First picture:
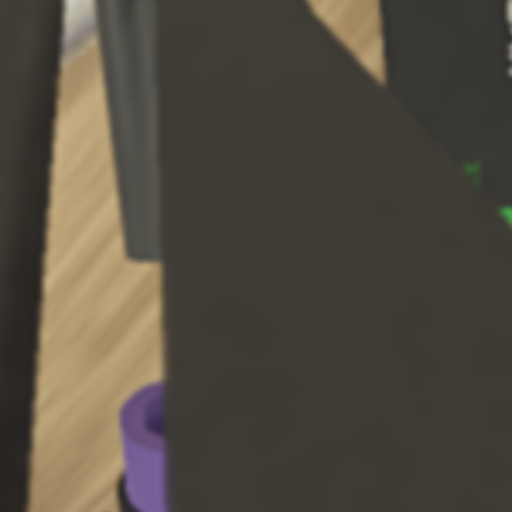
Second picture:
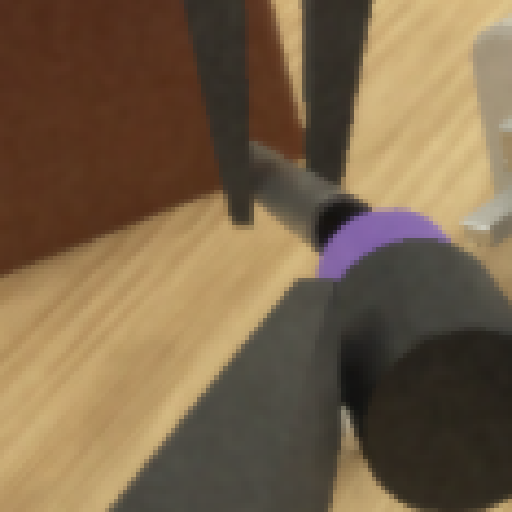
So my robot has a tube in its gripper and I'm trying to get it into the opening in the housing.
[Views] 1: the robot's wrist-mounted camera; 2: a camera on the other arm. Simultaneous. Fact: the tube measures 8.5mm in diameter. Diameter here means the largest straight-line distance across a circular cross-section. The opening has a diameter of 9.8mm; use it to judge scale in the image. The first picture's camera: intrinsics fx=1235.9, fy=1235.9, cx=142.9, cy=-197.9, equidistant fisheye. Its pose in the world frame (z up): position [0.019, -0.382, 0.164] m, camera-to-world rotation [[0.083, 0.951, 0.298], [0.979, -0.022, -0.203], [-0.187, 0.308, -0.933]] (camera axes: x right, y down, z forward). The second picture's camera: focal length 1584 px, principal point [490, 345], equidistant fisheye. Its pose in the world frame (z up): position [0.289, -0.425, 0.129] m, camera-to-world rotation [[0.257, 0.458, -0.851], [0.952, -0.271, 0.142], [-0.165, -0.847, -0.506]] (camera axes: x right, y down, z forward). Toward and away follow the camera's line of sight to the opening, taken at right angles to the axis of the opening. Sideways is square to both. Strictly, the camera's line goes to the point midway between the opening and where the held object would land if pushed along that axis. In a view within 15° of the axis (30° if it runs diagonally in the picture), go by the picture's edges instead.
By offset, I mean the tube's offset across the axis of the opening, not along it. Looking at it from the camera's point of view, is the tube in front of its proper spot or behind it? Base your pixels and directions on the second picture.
behind
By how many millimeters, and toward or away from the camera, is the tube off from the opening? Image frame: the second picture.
2 mm away from the camera.
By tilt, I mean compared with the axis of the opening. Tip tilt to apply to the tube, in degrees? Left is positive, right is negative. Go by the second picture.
+7°
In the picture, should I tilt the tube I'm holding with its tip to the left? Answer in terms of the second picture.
Yes
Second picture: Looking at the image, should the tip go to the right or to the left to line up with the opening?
Right
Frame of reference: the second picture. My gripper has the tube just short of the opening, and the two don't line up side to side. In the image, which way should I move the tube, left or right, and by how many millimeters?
Right, 2 mm
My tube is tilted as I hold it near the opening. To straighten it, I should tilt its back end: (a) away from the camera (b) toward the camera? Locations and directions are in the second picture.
b
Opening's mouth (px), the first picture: [178, 414]
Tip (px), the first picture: [158, 249]
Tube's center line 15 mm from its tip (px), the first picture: [145, 135]
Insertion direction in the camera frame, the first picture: [0.07, 0.97, 0.22]
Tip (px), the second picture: [342, 229]
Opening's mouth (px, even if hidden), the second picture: [387, 277]
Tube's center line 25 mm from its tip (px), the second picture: [307, 205]
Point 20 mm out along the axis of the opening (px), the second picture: [356, 218]
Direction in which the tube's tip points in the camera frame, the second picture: [0.28, 0.20, -0.94]
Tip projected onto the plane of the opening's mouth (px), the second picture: [379, 303]
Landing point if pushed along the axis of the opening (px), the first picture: [170, 400]
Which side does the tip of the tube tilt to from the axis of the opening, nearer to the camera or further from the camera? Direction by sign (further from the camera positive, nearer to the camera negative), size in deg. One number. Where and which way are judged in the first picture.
-11
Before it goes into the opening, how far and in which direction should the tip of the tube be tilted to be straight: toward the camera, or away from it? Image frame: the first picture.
11° away from the camera
